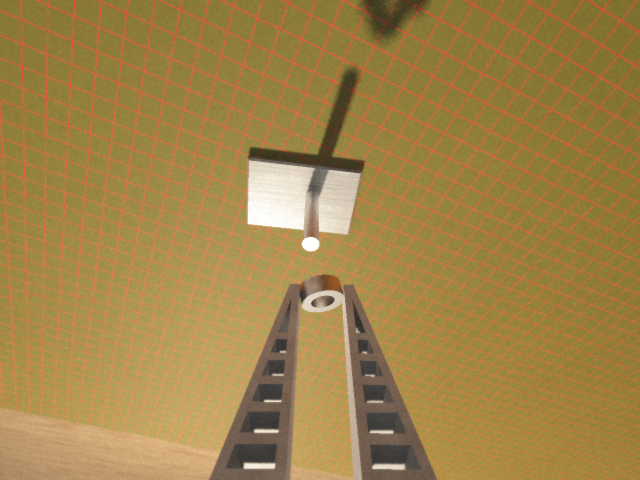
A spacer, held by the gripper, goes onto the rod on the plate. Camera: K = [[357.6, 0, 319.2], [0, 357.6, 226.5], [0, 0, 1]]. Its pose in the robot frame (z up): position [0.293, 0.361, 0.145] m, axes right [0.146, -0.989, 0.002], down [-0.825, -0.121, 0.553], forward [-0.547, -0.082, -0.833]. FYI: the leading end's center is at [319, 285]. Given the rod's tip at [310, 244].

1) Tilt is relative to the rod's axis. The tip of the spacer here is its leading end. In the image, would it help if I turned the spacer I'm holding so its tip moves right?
Yes

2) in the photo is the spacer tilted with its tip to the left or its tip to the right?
left
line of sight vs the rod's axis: 36 degrees

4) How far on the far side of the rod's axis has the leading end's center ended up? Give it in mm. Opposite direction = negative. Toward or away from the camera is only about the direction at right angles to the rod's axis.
3.1

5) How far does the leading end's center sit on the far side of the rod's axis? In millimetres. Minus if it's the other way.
3.1
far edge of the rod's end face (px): [310, 250]
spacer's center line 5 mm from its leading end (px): [322, 298]

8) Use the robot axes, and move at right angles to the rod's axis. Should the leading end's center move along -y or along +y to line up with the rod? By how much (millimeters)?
3.6 mm +y
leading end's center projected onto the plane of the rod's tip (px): [319, 251]

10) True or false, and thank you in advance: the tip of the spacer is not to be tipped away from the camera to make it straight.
False

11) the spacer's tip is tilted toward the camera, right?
yes
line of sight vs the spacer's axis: 60 degrees
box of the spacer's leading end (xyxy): [298, 273, 340, 296]

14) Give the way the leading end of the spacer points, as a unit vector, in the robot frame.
[0.26, 0.21, -0.94]
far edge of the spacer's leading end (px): [318, 295]

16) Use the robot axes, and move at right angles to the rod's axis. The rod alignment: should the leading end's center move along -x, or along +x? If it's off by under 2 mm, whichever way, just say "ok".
+x
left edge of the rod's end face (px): [302, 244]

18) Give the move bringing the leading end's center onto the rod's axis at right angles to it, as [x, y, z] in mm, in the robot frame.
[2.6, 3.6, 0.0]
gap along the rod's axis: 18.5 mm
